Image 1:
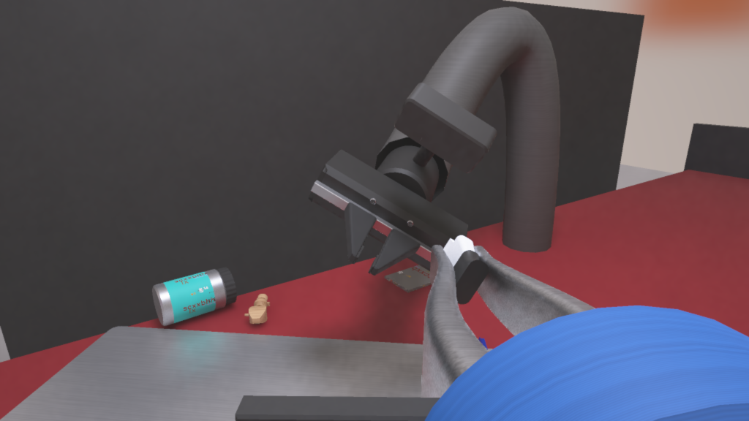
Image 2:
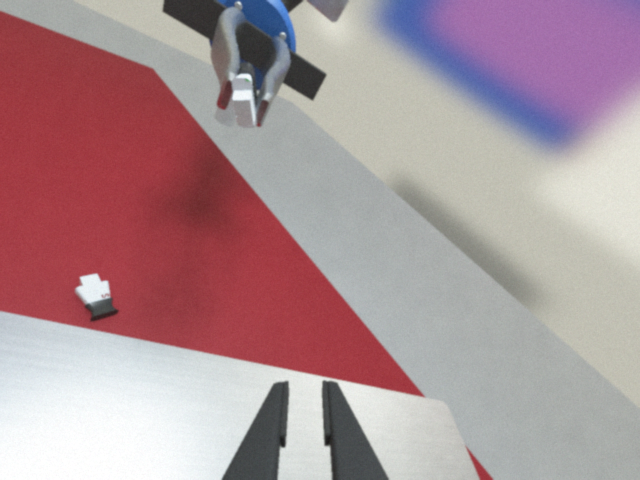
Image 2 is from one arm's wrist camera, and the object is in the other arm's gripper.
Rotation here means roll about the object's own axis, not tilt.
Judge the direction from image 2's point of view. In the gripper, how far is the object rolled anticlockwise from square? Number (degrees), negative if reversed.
+29
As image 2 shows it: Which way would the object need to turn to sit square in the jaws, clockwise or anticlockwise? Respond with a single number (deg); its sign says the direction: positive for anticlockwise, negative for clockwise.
-29
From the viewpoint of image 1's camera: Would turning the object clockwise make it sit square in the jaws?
No
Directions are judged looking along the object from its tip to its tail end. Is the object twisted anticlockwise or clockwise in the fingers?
Anticlockwise
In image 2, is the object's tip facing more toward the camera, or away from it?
Toward
